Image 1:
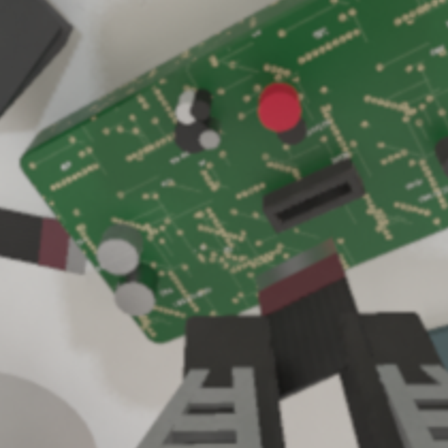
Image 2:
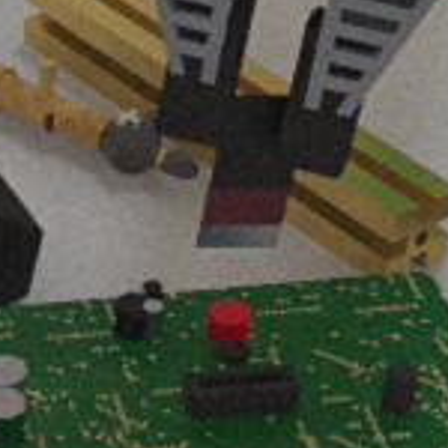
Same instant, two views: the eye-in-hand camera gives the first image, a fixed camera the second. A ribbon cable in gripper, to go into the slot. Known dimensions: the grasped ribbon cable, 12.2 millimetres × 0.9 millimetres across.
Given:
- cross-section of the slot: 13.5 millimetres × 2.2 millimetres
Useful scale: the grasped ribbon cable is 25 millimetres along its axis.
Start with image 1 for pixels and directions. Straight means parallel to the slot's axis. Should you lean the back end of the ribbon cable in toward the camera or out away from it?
away
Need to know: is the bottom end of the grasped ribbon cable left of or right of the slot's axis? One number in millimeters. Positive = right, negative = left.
-3.6
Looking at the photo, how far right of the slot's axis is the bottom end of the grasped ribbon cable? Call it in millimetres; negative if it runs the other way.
-3.6
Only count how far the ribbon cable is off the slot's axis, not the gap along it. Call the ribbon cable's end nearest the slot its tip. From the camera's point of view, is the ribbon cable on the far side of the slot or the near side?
The near side
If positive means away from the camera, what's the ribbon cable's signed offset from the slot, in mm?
-3.6 mm
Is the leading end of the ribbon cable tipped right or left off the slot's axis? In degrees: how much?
Left, 5 deg
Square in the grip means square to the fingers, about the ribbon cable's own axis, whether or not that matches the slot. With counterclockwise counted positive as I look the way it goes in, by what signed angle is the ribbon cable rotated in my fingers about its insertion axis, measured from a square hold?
29°
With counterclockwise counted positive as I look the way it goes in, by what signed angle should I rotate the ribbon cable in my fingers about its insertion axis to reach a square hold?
-29°
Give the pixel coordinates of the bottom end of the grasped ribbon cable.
(294, 259)
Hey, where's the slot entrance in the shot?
(313, 203)
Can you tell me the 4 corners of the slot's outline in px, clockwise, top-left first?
(275, 214), (347, 182), (352, 192), (281, 223)
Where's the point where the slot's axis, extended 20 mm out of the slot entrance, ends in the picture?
(321, 272)
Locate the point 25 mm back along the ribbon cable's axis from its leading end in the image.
(321, 376)
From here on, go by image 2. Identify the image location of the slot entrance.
(242, 378)
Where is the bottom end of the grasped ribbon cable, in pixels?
(236, 246)
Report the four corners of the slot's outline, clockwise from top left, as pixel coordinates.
(197, 378), (284, 370), (288, 379), (201, 387)
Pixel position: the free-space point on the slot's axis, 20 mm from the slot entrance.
(256, 272)
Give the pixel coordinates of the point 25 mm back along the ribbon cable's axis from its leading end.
(270, 98)
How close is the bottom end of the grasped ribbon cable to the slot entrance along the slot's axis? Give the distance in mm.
21.6 mm
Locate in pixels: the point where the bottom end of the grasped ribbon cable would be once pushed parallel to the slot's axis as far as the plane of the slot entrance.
(222, 360)
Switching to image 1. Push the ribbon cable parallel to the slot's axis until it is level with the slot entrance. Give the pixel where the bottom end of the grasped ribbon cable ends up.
(290, 186)
